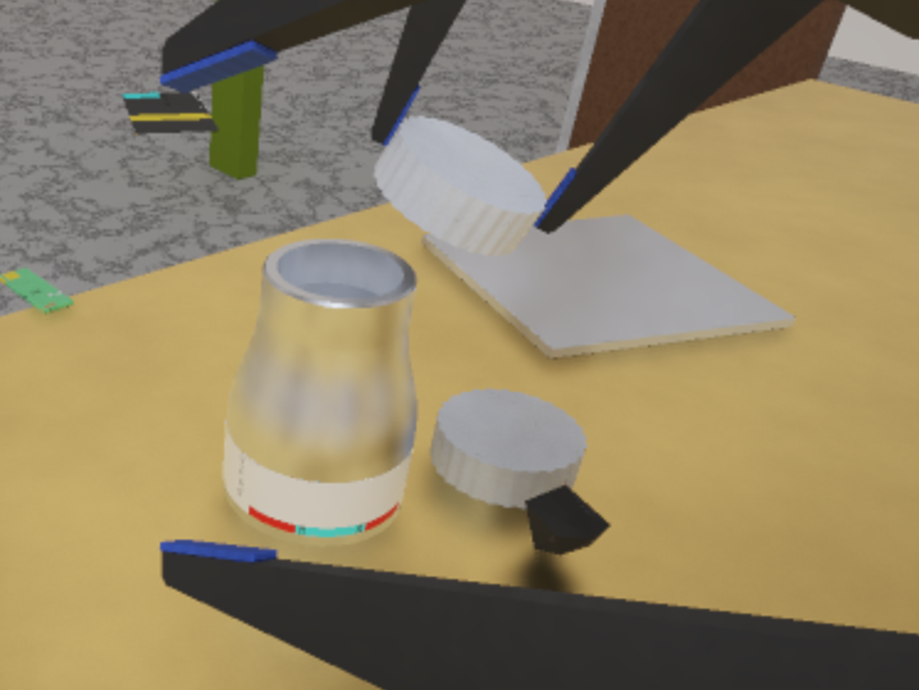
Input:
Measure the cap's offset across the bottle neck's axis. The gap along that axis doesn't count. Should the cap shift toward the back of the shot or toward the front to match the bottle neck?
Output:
Toward the front

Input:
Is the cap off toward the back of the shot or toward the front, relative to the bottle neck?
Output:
Toward the back

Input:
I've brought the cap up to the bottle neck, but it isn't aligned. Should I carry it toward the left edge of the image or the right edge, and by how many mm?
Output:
The left edge, 27 mm

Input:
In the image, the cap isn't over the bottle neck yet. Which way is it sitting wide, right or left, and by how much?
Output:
Right, 27 mm

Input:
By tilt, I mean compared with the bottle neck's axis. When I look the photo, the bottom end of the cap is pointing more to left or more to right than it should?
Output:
left

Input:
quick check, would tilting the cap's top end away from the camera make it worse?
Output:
no

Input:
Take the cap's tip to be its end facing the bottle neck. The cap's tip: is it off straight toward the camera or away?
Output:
Away, by 3°.
